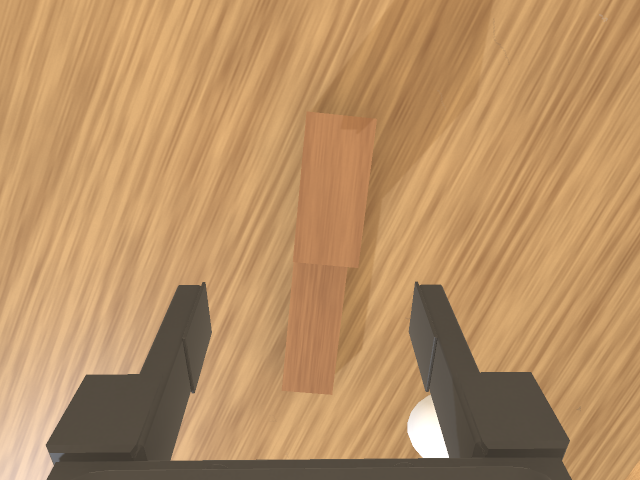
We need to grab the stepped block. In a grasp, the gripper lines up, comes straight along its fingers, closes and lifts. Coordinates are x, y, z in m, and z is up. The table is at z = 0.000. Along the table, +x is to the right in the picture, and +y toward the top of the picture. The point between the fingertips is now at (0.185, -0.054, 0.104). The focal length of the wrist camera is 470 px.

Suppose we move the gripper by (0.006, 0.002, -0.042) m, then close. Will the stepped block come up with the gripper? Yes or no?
No
